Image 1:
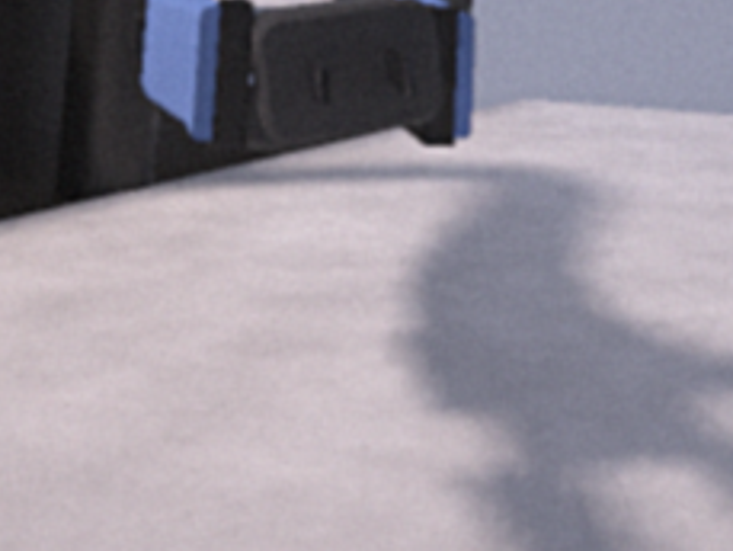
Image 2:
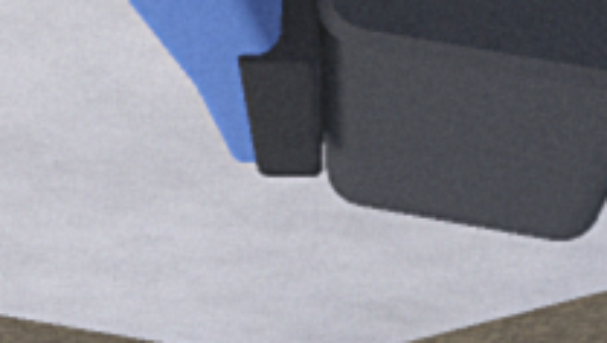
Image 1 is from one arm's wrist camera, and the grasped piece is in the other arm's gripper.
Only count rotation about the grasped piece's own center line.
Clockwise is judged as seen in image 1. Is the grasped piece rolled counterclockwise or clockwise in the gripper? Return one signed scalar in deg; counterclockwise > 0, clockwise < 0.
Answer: 10
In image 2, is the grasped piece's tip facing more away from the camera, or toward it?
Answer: away
